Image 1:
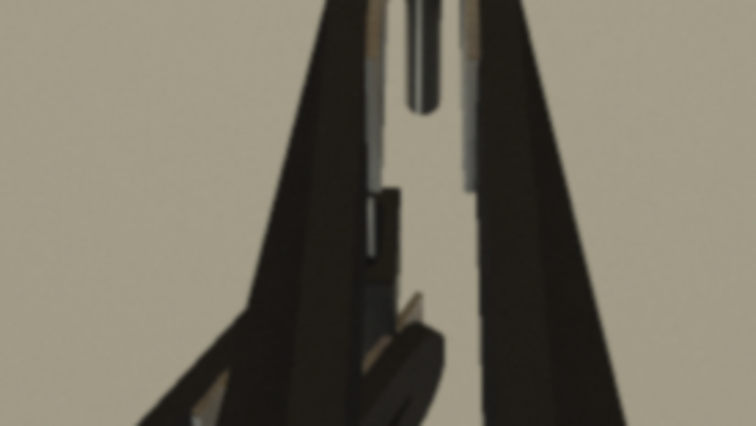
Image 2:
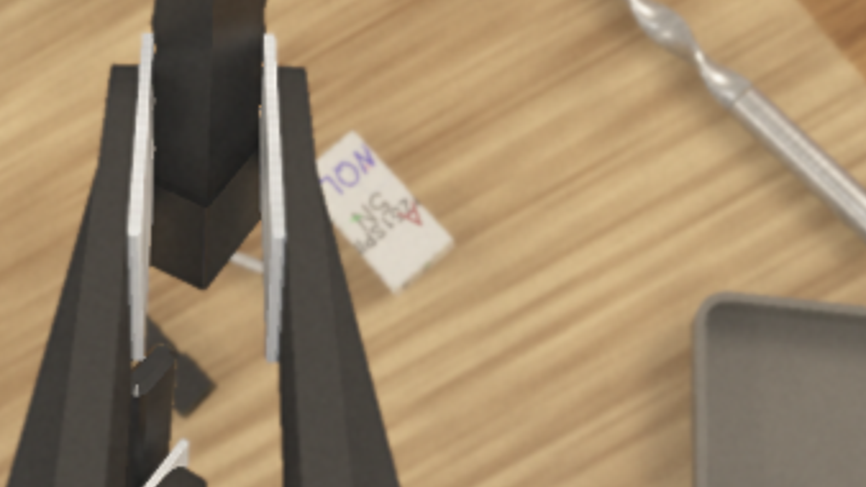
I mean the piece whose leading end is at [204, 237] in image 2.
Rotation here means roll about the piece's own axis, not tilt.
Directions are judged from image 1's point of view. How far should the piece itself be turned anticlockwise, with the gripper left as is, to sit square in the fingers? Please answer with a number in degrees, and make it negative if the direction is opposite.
-30
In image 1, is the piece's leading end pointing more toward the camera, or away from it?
Toward
